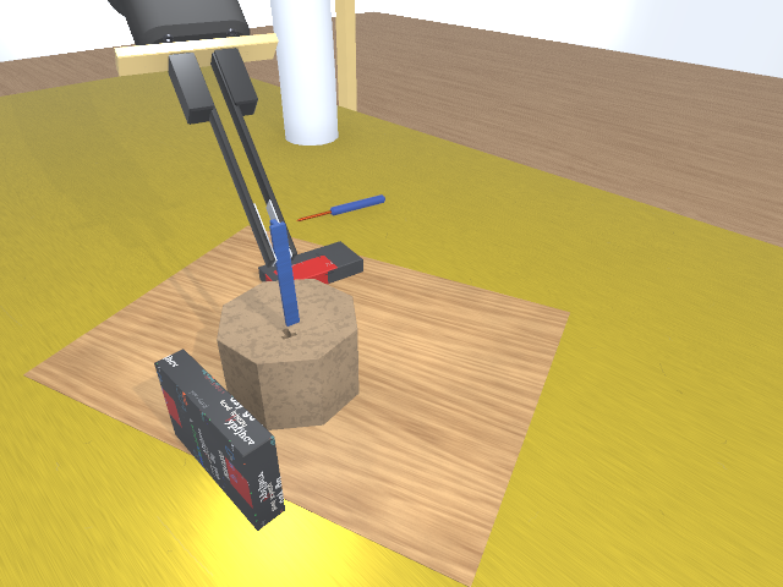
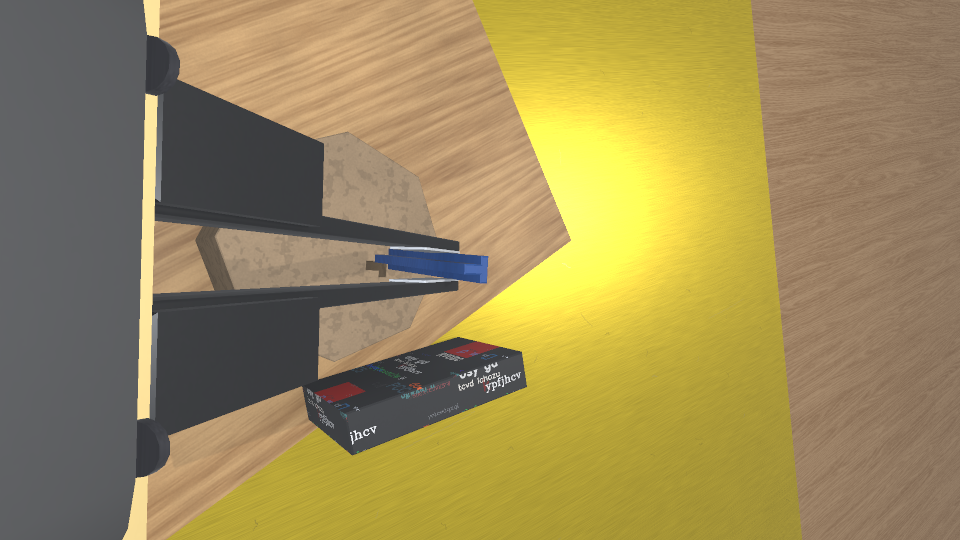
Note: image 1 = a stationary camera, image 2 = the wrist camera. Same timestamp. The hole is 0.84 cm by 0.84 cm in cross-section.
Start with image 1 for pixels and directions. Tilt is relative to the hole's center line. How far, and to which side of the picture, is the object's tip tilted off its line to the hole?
2° to the right
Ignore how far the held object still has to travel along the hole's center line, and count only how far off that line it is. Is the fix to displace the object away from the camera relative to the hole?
No
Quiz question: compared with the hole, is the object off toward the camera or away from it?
Away from it
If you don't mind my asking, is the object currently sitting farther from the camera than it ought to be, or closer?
farther
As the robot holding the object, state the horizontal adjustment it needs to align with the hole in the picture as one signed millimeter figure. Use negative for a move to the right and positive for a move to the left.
+3 mm
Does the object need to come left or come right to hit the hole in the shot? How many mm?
Left, 3 mm
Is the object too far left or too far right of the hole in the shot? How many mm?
Right, 3 mm
